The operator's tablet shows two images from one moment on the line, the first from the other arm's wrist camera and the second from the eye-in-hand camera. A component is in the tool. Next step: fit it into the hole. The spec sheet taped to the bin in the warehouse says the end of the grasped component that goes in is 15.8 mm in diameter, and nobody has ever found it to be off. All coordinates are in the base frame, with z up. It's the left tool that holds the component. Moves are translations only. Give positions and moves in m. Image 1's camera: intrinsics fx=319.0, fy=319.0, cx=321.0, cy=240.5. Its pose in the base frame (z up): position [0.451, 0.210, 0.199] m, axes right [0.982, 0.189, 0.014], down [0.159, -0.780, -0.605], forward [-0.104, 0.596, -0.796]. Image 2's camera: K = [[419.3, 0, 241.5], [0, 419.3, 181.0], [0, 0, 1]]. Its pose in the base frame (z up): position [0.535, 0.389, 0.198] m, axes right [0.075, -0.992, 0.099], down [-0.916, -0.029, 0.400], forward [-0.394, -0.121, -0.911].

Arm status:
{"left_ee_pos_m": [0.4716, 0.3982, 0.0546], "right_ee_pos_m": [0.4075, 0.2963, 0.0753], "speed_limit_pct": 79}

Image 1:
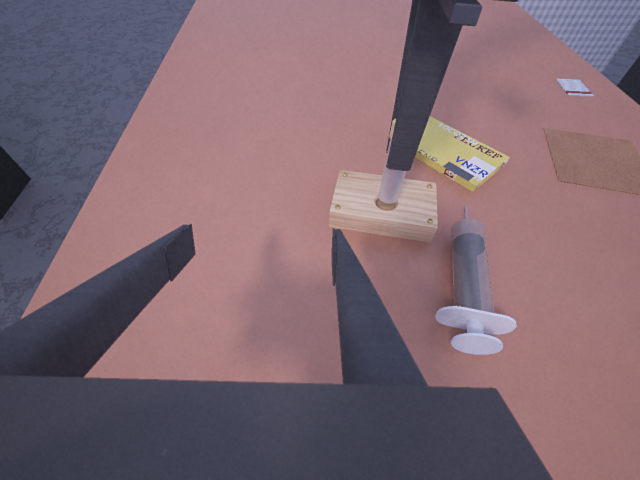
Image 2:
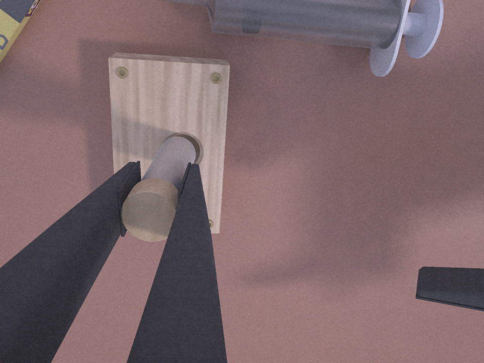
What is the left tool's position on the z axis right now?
0.0546 m
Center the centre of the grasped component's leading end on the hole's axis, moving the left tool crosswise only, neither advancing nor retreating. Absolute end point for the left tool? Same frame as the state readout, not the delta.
[0.4709, 0.3966, 0.0546]
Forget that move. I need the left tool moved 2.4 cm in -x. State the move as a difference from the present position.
[-0.0240, 0.0000, 0.0000]
